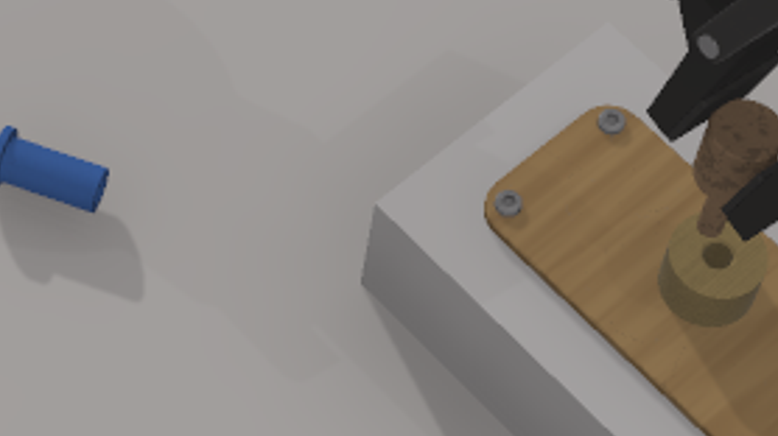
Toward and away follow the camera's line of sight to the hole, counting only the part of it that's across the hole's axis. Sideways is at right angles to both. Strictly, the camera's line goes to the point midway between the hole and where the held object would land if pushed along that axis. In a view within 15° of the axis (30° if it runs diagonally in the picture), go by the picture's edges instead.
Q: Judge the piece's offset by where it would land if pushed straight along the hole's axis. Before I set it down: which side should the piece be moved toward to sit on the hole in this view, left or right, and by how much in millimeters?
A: Right, 3.5 millimeters

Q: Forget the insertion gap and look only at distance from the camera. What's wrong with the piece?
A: Too far from the camera.

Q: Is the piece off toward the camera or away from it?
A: away

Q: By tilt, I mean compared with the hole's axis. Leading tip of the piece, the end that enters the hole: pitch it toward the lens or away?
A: Away
